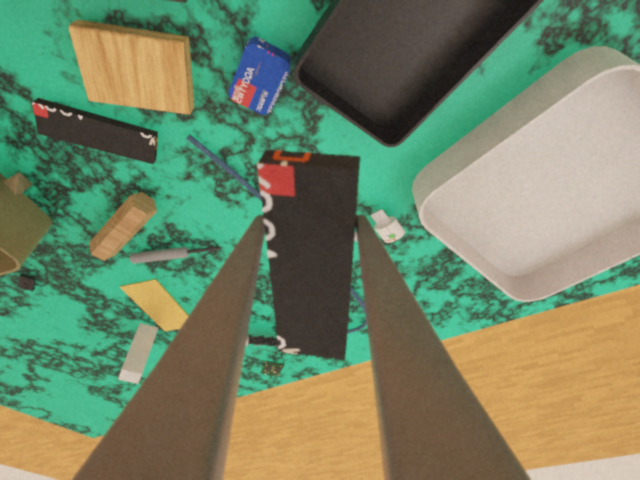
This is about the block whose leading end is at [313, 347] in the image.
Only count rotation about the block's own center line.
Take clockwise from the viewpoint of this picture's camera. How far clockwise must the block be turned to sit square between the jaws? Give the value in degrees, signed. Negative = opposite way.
-8
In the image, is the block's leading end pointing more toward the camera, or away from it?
away
